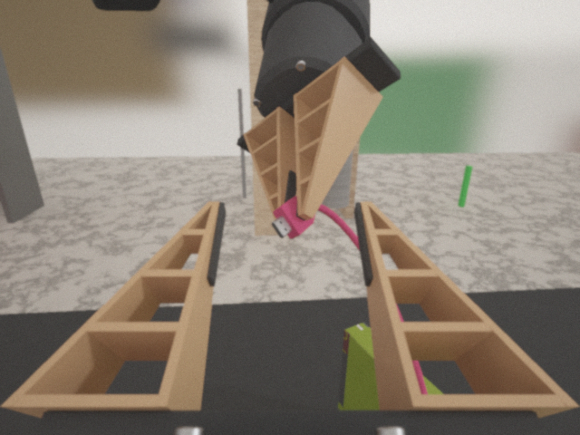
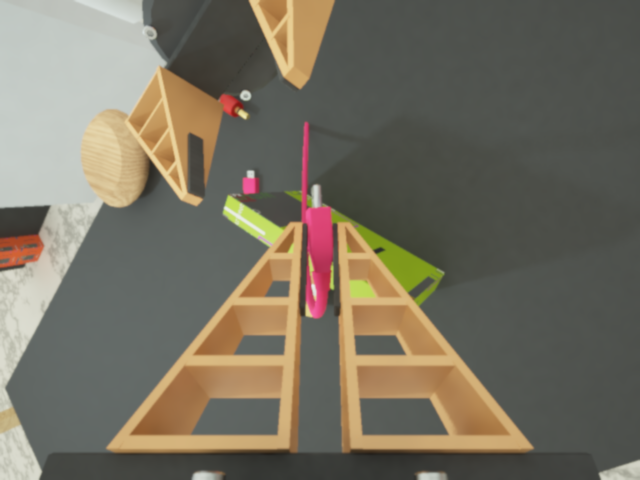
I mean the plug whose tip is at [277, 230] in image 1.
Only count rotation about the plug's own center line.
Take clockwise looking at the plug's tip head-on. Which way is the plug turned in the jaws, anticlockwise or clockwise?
anticlockwise
